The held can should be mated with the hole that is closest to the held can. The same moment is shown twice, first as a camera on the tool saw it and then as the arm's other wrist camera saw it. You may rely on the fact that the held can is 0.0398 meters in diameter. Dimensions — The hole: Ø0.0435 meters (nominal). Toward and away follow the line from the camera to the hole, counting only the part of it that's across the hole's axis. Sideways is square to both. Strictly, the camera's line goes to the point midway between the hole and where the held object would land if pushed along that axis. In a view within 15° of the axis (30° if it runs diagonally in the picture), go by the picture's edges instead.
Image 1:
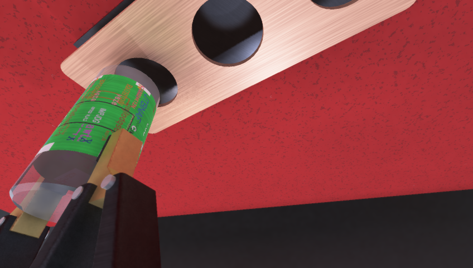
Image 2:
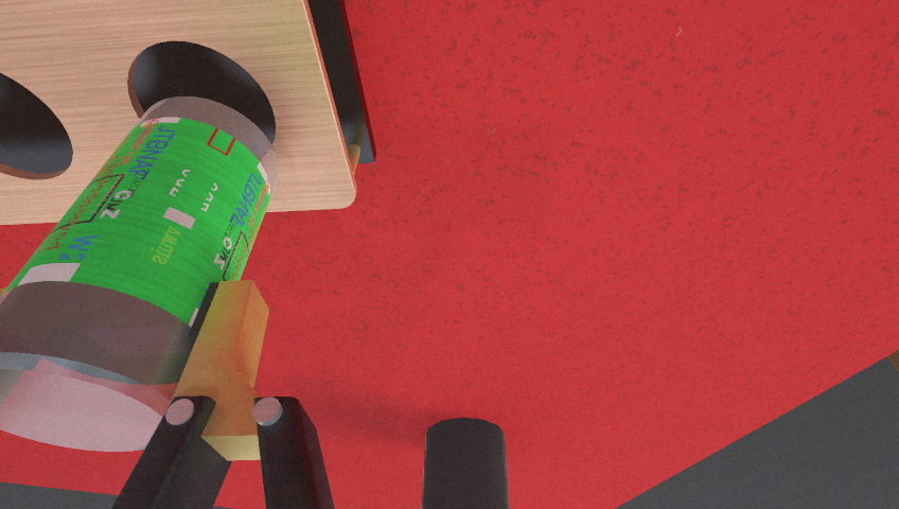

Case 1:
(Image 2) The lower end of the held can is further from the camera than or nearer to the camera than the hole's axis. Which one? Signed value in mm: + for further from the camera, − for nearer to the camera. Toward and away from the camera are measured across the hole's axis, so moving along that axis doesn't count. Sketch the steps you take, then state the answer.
Image 2: leading end at [213, 152], hole at [204, 111]
Image 1: leading end at [130, 89], hole at [147, 85]
Let g be the gap along the axis, d the offset away from image 2's camera, and s the offset to the right in image 2
s ≈ 8.3 mm
In image 2 it looks 8.5 mm out along the axis: 0.63 g + 0.78 d - 0.03 s = 8.5
In image 1 it looks 7.1 mm out along the axis: 0.65 g - 0.73 d + 0.19 s = 7.1
Solving: g = 11.1 mm, d = 2.3 mm
Answer: +2.3

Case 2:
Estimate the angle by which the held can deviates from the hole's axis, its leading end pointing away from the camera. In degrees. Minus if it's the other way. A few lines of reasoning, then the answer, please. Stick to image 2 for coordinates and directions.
Leading end at [213, 152]
50 mm back along its center line: [143, 278]
If it were straight, that would be at [136, 272]
The difference has a component of 2.0 px further from the camera
At about 2.53 px/mm, that's 2.0 / 2.53 = 0.8 mm
Its tail end leans asin(0.8 / 50) = 1° that way, so its leading end points nearer to the camera
Answer: -1

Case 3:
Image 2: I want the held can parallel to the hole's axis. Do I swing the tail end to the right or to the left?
left

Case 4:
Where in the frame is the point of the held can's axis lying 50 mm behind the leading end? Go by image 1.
[99, 147]

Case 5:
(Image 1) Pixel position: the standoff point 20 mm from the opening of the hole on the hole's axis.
[140, 103]

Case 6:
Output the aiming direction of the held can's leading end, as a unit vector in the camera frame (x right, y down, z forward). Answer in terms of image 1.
[0.00, -0.74, 0.67]

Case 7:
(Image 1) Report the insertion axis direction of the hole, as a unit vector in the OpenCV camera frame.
[-0.03, -0.76, 0.65]

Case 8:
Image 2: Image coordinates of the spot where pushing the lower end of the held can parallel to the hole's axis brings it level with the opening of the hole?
[225, 132]

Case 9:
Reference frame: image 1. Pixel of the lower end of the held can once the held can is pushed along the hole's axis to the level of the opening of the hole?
[134, 79]

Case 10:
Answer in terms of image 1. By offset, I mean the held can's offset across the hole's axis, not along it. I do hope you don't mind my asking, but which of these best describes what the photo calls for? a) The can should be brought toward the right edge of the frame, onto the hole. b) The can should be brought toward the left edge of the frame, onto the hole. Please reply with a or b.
a
